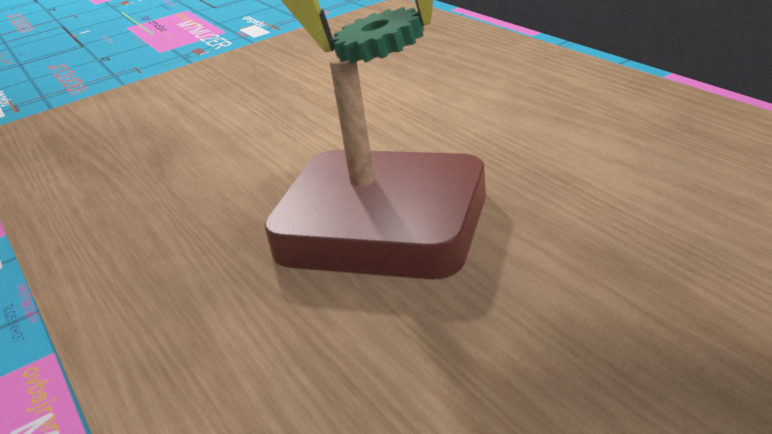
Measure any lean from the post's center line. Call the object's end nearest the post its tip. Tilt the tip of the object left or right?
Left

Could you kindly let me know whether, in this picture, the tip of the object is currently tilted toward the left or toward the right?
The tip is tilted toward the right.

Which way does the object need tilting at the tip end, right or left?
Left

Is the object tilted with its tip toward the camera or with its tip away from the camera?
It's tilted 2° with its tip toward the camera.

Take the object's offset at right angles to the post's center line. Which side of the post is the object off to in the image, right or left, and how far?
Right, 16.4 mm
